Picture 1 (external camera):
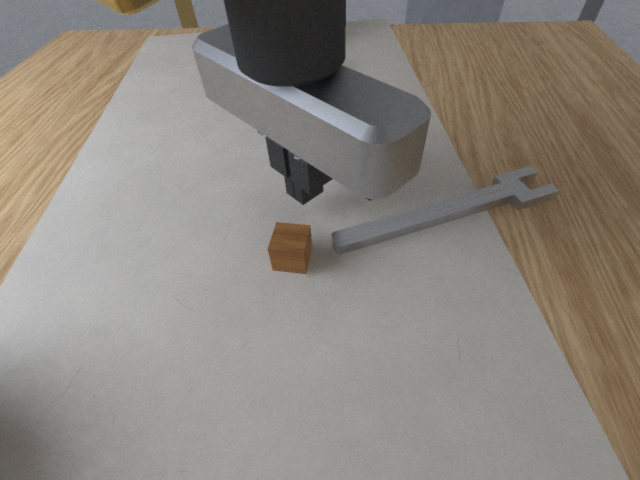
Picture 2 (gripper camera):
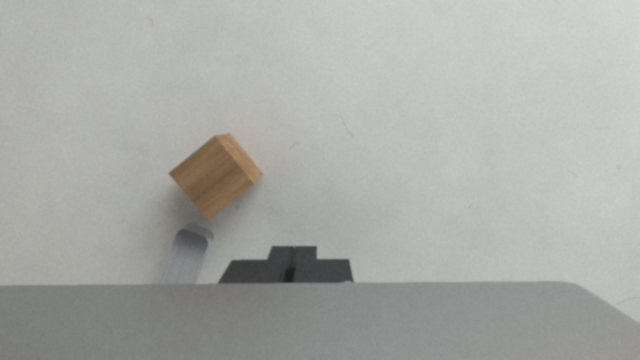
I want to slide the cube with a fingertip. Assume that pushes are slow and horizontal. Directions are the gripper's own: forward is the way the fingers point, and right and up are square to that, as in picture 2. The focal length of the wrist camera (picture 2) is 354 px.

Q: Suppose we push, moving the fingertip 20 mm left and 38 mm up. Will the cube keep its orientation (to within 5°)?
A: No
